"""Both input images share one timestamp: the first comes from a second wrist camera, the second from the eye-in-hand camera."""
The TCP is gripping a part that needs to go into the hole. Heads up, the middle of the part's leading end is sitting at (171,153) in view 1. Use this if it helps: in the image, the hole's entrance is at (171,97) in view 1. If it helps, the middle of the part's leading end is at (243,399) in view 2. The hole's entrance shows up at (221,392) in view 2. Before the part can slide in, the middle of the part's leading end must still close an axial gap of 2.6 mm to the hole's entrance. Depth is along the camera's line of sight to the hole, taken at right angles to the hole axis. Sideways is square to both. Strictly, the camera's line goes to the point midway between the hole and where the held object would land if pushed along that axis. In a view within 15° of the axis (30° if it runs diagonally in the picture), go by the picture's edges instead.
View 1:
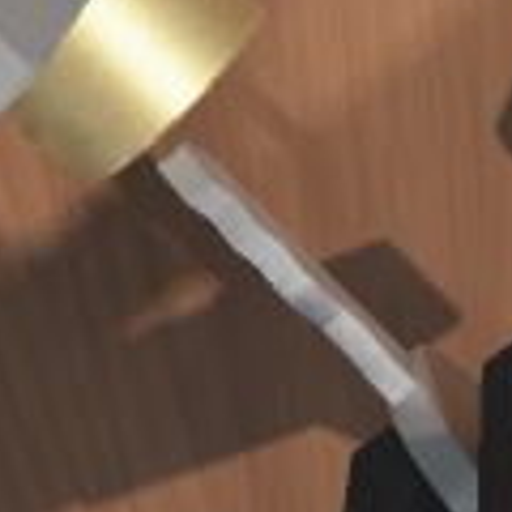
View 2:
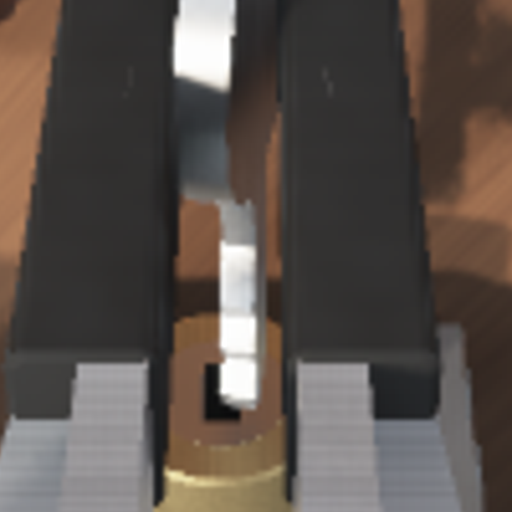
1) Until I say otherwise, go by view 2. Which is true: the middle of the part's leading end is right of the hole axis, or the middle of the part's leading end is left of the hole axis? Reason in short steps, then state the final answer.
Tip at (243,399), hole at (221,392)
Gap along the axis ≈ 2.6 mm
Pushed straight in, it lands at (243,420)
Its miss has a component of 21.5 px right
Scale that way ≈ 11.66 px/mm
Offset = 21.5 / 11.66 = 1.8 mm
=> right
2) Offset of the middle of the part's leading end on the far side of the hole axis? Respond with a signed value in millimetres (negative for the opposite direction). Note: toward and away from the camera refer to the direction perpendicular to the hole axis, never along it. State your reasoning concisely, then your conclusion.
View 2: tip at (243,399), hole at (221,392)
View 1: tip at (171,153), hole at (171,97)
Let g be the gap along the axis, d the offset away from view 2's camera, and s the offset to the right in view 2
s ≈ 1.8 mm
In view 2 it looks -0.6 mm out along the axis: 0.67 g + 0.74 d - 0.01 s = -0.6
In view 1 it looks 2.9 mm out along the axis: 0.99 g - 0.14 d - 0.07 s = 2.9
Solving: g = 2.6 mm, d = -3.2 mm
=> -3.2
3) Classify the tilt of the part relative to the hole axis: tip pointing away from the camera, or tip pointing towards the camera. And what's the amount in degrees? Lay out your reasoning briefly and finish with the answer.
Tip at (243,399)
30 mm back along its center line: (241,121)
If it were straight, that would be at (241,121)
The difference has a component of 0.0 px away from the camera
At about 8.48 px/mm, that's 0.0 / 8.48 = 0.0 mm
Its tail end leans asin(0.0 / 30) = 0° that way
=> 0 degrees
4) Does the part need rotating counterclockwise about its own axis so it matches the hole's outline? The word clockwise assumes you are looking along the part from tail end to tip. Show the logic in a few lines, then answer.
Across its tip, its midline runs from (227,396) to (258,401)
Matched to the hole, that would run from (227,399) to (258,399)
So it's rolled about 12° clockwise
=> yes
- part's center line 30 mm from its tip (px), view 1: (428,406)
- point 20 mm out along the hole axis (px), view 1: (347,275)
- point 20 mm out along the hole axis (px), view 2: (218,219)
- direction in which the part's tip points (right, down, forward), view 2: [0.00, 0.83, 0.55]
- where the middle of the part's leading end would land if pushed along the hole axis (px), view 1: (146,128)
